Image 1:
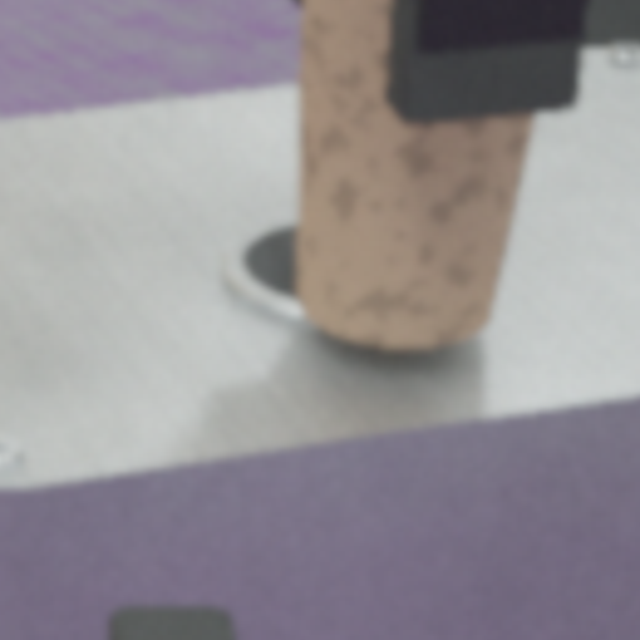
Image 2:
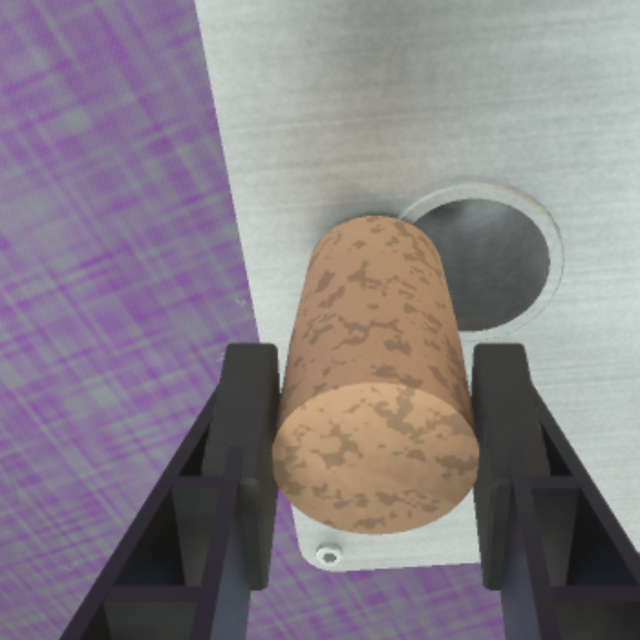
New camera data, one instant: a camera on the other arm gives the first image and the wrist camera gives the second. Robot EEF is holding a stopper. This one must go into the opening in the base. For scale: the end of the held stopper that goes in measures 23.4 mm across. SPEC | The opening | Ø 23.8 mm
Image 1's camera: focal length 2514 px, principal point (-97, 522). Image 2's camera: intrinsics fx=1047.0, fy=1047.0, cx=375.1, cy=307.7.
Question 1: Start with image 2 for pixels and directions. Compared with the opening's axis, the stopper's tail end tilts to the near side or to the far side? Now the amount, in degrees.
Far side, 2°
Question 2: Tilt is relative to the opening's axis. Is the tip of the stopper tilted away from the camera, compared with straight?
No
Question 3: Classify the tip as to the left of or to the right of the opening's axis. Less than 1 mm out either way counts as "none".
Left
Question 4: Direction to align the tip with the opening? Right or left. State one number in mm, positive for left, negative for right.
-15
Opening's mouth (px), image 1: (350, 262)
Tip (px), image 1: (394, 305)
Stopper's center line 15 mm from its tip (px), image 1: (408, 171)
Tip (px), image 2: (375, 273)
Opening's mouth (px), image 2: (471, 267)
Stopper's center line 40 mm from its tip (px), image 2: (375, 460)
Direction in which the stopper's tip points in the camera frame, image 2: [0.00, -0.58, 0.81]
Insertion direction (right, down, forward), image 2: [0.00, -0.56, 0.83]
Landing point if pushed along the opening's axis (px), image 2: (375, 268)
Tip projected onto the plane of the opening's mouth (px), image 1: (393, 319)
